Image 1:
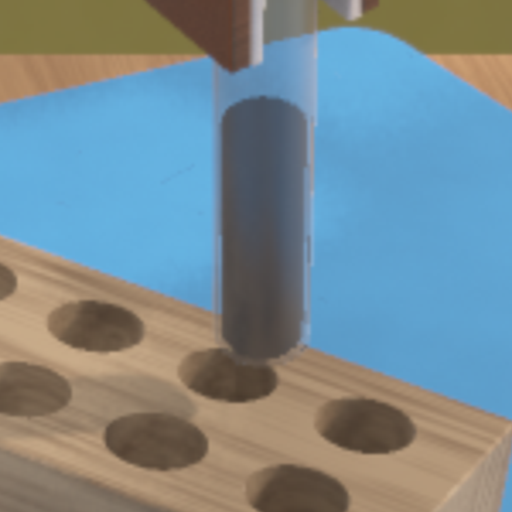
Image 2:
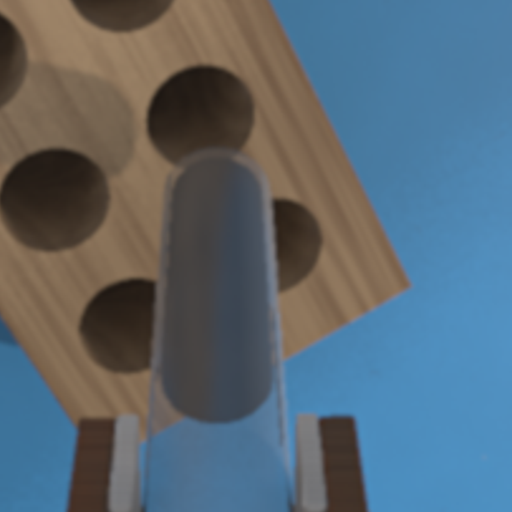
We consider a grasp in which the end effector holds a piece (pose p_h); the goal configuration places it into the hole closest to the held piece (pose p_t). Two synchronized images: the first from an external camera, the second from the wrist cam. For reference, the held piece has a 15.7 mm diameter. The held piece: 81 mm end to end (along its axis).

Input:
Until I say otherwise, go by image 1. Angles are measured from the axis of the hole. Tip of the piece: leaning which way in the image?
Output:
Right

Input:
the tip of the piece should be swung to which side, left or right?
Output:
left

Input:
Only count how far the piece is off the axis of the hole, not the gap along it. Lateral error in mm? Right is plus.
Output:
4.8 mm

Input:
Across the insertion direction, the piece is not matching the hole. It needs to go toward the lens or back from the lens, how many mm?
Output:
Back from the lens, 5.8 mm.

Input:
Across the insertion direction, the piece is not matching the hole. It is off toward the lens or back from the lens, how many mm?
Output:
Toward the lens, 5.8 mm.

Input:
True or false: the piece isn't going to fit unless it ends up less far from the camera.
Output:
False

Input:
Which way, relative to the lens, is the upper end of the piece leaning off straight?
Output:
Toward the lens

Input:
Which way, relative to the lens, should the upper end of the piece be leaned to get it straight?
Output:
Away from the lens
